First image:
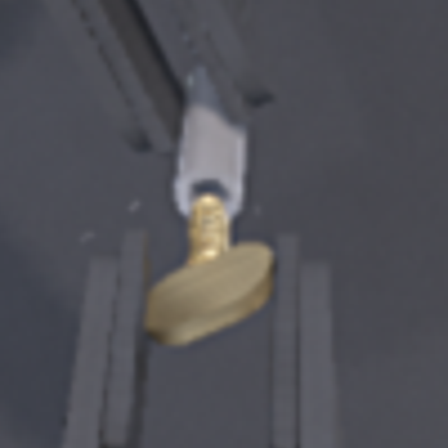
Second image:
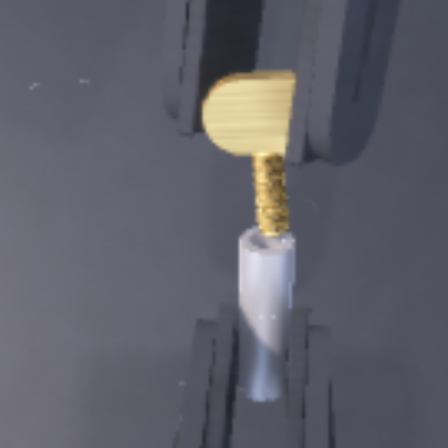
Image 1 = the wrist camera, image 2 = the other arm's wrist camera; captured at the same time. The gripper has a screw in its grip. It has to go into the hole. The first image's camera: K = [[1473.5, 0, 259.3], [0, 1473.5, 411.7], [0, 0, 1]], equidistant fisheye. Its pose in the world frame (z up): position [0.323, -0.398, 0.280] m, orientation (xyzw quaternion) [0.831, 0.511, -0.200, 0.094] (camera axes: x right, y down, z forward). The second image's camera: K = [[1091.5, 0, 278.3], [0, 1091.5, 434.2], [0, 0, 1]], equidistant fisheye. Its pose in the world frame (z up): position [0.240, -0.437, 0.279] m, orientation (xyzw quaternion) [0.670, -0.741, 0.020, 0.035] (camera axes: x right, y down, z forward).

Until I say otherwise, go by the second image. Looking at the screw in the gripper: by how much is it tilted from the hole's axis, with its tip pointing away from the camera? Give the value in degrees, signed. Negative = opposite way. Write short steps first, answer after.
Tip at [273, 228]
20 mm back along its center line: [262, 92]
If it were straight, that would be at [279, 87]
The difference has a component of 4.2 px closer to the camera
At about 3.08 px/mm, that's 4.2 / 3.08 = 1.4 mm
Its tail end leans asin(1.4 / 20) = 4° that way, so its tip points farther from the camera
Final answer: 4

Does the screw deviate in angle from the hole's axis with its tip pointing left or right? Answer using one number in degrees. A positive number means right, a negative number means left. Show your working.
Tip at [273, 228]
20 mm back along its center line: [262, 92]
If it were straight, that would be at [279, 87]
The difference has a component of 16.5 px left
At about 8.28 px/mm, that's 16.5 / 8.28 = 2.0 mm
Its tail end leans asin(2.0 / 20) = 6° that way, so its tip points right
Final answer: 6

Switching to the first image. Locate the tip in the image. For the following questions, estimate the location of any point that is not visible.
[207, 211]

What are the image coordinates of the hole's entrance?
[209, 196]

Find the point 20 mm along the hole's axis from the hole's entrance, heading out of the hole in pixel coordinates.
[200, 310]

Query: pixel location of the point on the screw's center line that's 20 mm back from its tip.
[209, 310]

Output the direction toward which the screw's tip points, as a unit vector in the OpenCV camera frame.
[-0.04, -0.60, 0.80]

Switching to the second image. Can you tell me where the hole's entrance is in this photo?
[267, 240]

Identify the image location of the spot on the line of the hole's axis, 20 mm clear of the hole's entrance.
[272, 99]

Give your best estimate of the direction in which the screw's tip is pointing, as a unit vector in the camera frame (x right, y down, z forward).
[0.06, 0.72, 0.70]

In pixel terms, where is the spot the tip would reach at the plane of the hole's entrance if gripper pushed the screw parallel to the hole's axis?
[273, 236]

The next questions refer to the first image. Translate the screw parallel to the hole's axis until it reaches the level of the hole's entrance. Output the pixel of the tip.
[208, 206]
